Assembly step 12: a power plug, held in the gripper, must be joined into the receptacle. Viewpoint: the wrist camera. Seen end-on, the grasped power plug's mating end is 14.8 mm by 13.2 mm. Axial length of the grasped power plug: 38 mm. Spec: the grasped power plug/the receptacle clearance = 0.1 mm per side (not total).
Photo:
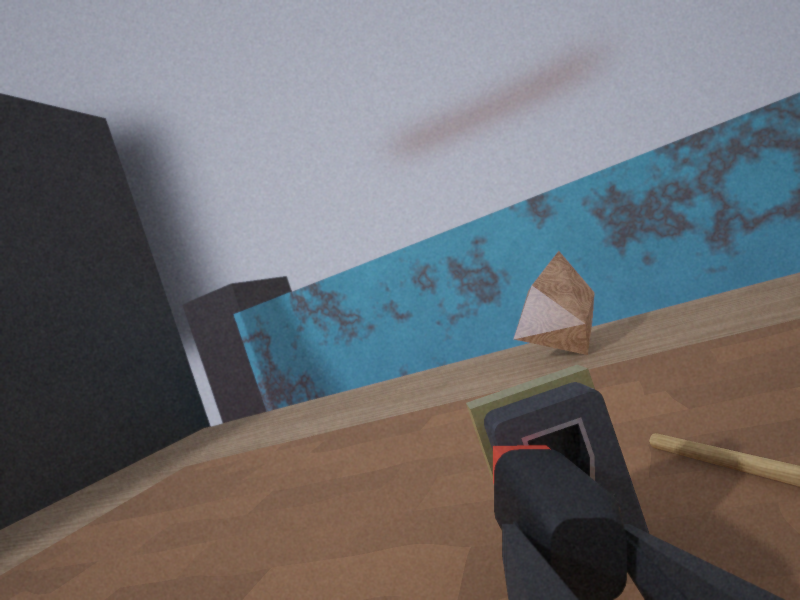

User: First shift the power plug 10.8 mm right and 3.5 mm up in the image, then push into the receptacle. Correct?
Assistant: Not yet. Turn the power plug 19 degrees counterclockwise, as seen from its back end. Then make that move, and slide it straight in.
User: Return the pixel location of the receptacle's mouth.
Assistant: x=562, y=460
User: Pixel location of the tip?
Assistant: x=519, y=475
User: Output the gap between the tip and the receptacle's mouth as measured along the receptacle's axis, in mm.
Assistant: 0.4 mm
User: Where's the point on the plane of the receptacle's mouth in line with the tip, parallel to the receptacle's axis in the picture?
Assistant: x=518, y=475
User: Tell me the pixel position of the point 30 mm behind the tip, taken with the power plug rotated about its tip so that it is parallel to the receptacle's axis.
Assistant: x=565, y=538
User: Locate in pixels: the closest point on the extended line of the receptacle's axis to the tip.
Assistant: x=563, y=461
